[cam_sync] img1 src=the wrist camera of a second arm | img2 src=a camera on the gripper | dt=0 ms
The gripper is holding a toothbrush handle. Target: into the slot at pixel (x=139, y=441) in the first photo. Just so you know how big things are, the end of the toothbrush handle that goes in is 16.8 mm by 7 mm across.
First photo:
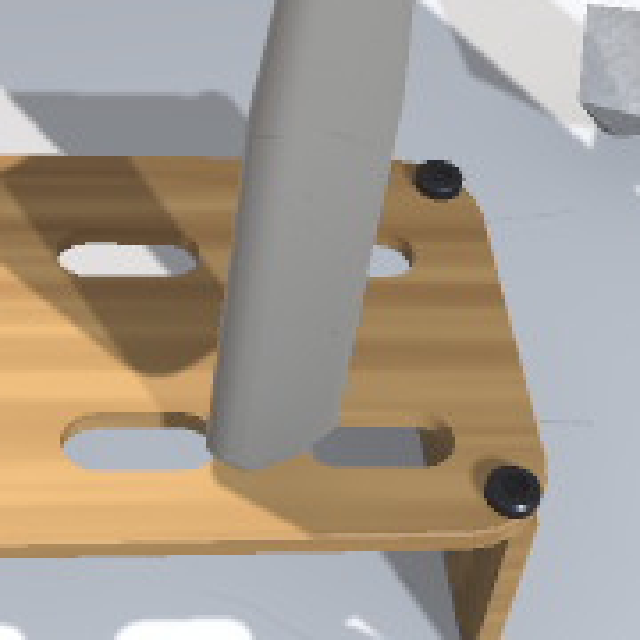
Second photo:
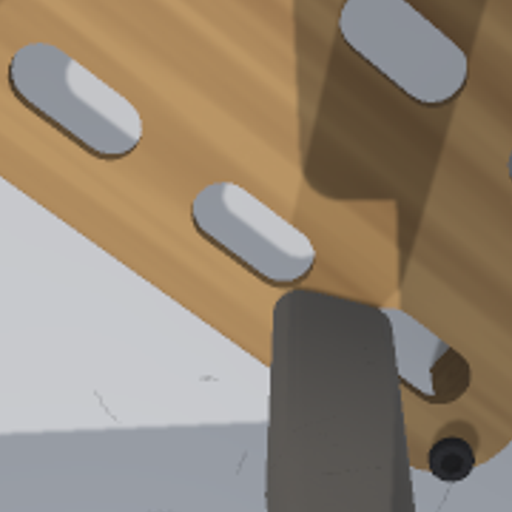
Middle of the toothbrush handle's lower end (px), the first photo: (268, 450)
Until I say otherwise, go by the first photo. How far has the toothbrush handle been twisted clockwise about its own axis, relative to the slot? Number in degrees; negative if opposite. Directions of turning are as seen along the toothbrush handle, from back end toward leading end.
-24
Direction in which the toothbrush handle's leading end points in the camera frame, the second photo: [-0.04, -0.53, 0.85]
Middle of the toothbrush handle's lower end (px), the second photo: (332, 311)
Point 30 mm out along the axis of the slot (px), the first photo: (154, 261)
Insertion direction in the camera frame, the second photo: [-0.03, -0.53, 0.85]
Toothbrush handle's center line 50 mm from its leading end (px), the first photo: (323, 129)
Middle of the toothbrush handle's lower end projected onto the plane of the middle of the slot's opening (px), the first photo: (267, 451)
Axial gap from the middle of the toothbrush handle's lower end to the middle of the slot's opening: 0 mm
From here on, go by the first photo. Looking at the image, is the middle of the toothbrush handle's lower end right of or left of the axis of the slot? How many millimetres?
Right, 15 mm
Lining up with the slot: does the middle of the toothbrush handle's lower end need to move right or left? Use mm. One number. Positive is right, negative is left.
-15
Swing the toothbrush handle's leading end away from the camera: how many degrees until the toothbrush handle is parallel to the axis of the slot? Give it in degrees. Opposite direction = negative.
0
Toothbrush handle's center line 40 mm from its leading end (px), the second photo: (338, 446)
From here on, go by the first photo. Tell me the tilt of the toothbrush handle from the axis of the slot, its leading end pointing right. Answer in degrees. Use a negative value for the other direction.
-1
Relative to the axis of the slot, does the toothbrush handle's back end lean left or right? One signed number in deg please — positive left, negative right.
-1
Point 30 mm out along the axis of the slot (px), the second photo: (244, 324)
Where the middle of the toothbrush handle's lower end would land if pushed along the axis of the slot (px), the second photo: (332, 310)
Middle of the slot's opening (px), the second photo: (253, 236)
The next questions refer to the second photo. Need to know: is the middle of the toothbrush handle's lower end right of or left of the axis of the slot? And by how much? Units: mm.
Right, 11 mm
